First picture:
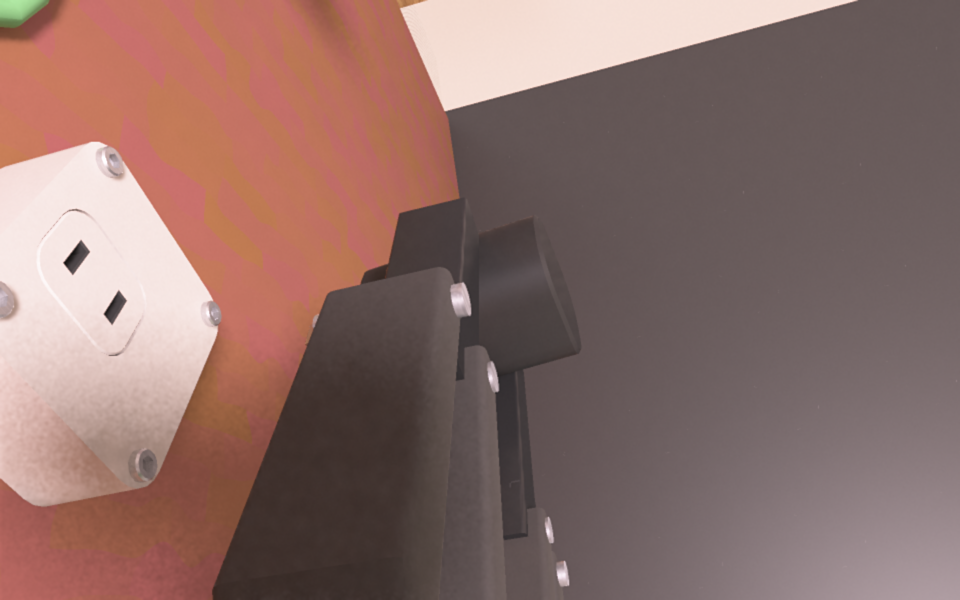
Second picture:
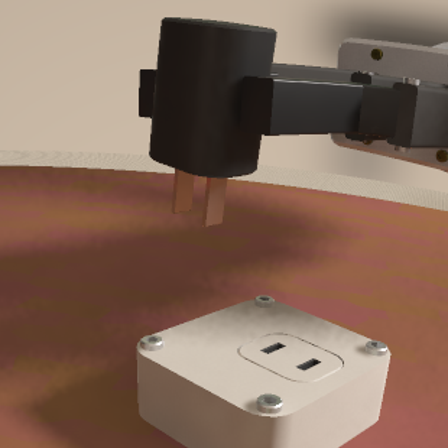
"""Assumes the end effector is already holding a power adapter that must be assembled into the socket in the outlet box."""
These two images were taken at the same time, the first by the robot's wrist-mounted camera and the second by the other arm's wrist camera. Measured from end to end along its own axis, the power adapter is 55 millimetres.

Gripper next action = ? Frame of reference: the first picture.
Tilt the power adapter's tail end 5° toward the bottom of the picture and 3° to the far side, pivoting on its tip. Move the power adapter 25.5 mm toward the top of the picture and 23.1 mm to the near side. Then guide it straight in.
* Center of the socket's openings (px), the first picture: (96, 282)
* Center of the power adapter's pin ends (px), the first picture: (322, 356)
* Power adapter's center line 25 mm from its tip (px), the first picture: (425, 325)
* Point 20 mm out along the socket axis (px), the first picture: (188, 259)
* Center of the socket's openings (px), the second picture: (290, 356)
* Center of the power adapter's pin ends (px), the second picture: (196, 218)
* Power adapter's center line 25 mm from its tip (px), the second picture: (205, 132)
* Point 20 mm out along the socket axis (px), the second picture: (297, 288)
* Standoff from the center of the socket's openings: 31.9 mm
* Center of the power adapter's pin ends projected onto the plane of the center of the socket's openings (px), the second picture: (193, 321)
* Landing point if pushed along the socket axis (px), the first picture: (192, 385)
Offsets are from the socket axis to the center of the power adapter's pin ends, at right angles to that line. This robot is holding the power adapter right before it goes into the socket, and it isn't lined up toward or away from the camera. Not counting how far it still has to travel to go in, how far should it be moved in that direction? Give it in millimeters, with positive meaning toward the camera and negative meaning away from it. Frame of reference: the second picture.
+19.5 mm
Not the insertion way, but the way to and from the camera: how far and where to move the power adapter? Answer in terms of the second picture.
19.5 mm closer to the camera
